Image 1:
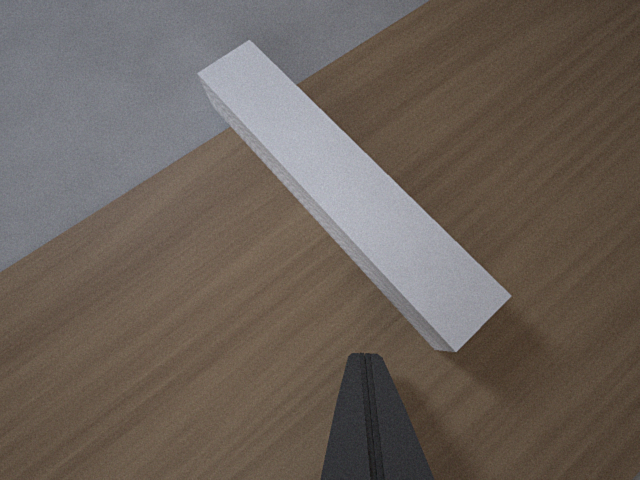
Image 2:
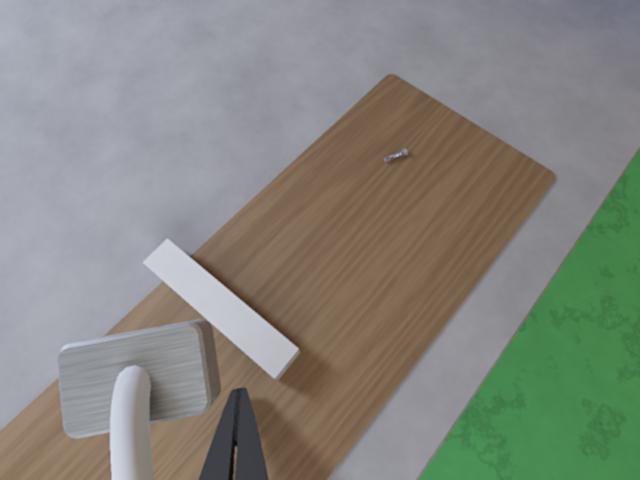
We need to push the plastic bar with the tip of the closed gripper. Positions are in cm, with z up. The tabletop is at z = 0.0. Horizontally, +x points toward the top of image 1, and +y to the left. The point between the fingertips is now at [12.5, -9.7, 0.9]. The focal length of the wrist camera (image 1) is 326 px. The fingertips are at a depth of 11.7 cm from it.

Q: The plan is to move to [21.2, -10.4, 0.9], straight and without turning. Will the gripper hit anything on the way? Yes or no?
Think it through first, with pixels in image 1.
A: Path of the gripper's tip: [363, 357] to [373, 146]
Height above the table: 0.9 cm to 0.9 cm
After 2.7 cm, a finger hits the plastic bar at [384, 282].
Answer: Yes

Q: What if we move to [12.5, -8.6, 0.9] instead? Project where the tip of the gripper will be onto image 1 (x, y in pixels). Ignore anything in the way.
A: [334, 357]

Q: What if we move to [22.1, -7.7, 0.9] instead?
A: [310, 129]
